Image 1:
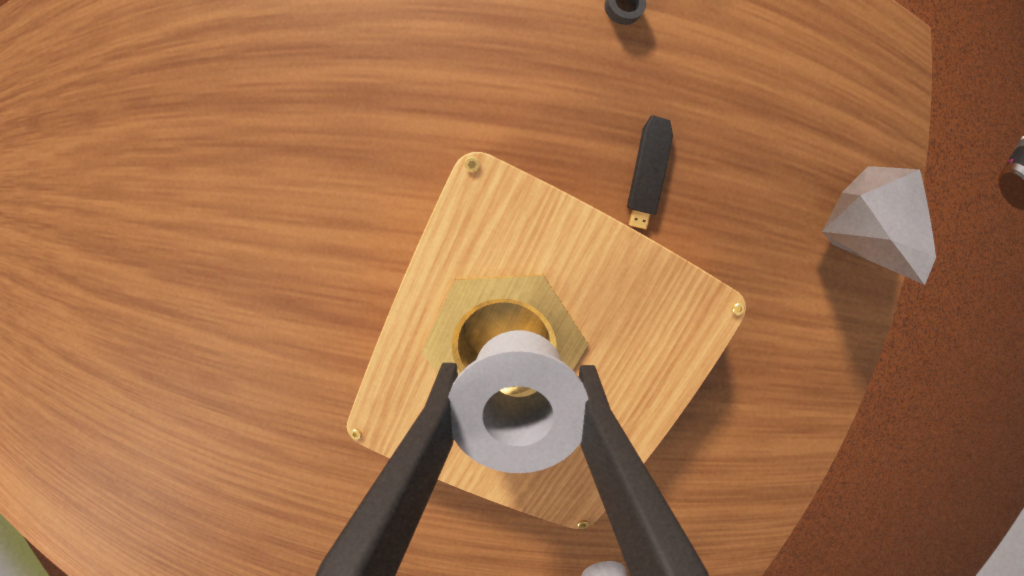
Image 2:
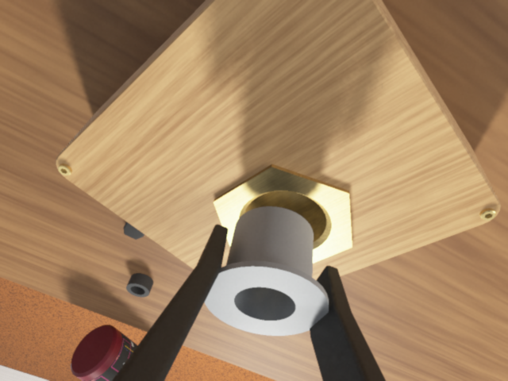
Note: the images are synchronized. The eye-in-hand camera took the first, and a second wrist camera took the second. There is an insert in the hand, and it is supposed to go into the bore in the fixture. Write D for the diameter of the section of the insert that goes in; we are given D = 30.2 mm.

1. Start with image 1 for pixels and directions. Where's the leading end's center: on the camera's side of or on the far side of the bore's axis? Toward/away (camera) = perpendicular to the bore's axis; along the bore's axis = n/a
Far side

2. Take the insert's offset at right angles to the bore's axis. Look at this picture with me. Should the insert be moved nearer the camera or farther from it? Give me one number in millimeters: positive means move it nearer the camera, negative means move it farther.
+4 mm
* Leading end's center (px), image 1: (518, 371)
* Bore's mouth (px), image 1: (503, 349)
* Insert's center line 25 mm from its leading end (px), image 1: (518, 408)
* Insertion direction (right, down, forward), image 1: [0.03, -0.29, 0.96]
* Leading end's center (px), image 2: (273, 234)
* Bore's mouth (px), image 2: (284, 225)
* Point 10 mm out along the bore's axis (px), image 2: (282, 244)
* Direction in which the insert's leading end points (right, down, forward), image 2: [0.12, -0.66, 0.74]
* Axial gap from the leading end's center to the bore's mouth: 10 mm
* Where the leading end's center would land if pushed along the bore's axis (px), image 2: (276, 215)
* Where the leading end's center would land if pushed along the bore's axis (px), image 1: (519, 358)
